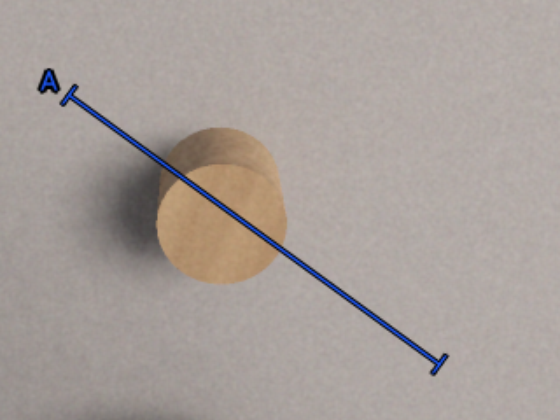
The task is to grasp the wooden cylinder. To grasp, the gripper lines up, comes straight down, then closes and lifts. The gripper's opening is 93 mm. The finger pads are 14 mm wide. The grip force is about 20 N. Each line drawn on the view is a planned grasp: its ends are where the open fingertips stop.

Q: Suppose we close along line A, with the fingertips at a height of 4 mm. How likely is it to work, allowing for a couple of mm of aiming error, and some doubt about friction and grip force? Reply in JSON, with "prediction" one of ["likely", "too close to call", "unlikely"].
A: {"prediction": "likely"}
